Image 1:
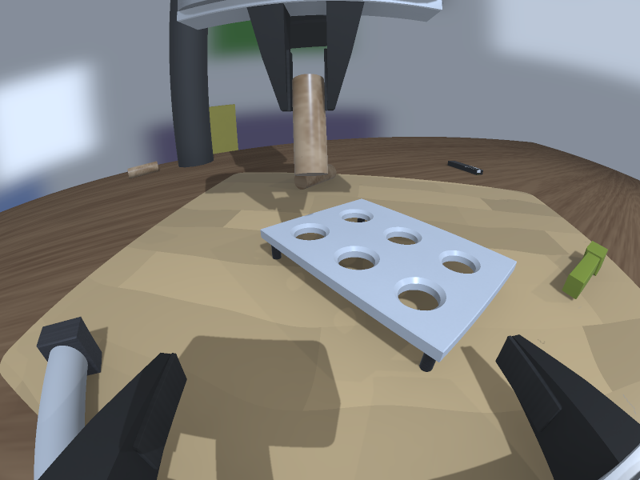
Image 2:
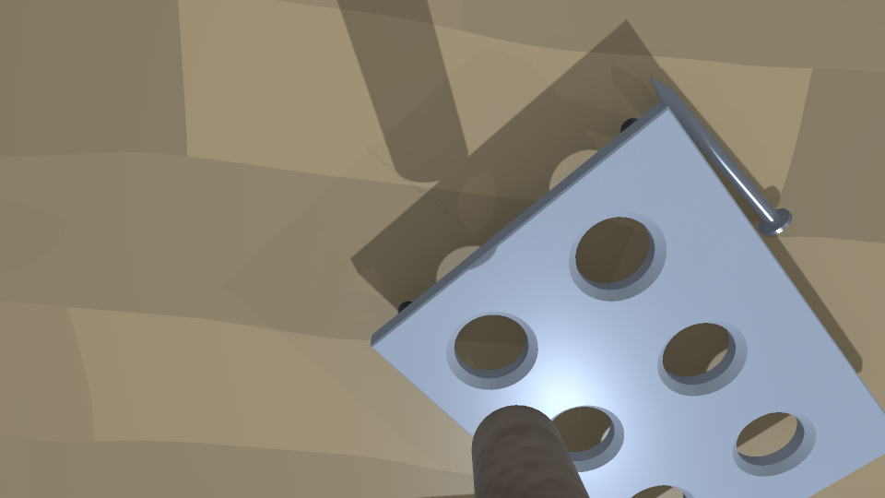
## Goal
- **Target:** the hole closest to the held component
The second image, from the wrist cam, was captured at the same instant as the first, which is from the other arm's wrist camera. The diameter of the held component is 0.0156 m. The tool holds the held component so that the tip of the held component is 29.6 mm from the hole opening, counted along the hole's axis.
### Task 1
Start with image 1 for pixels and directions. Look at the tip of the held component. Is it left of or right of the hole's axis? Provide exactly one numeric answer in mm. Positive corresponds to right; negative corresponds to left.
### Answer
1.2
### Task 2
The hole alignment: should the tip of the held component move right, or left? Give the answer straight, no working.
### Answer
left
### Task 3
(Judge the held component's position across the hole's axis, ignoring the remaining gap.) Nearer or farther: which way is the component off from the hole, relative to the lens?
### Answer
Nearer
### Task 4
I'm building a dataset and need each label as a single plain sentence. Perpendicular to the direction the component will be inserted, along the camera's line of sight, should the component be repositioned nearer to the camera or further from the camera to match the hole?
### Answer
It should be repositioned further from the camera.
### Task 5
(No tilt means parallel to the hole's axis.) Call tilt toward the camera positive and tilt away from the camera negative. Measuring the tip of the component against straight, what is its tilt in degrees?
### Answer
+20°
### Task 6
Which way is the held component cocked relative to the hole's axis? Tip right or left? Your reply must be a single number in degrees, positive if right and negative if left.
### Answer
1
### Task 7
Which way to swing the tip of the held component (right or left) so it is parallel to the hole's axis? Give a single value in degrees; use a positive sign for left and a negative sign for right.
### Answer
1
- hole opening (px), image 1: [309, 231]
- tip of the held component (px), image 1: [311, 174]
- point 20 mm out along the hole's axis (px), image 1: [309, 193]
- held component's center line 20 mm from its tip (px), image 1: [309, 133]
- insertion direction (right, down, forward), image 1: [0.01, 0.89, 0.46]
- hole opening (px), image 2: [492, 351]
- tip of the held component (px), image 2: [516, 449]
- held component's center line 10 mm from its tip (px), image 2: [523, 475]
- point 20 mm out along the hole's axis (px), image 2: [503, 411]
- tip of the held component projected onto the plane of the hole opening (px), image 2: [498, 353]
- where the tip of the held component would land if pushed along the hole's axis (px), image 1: [312, 231]
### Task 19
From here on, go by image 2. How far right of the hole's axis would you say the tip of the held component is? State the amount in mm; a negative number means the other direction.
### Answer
1.2
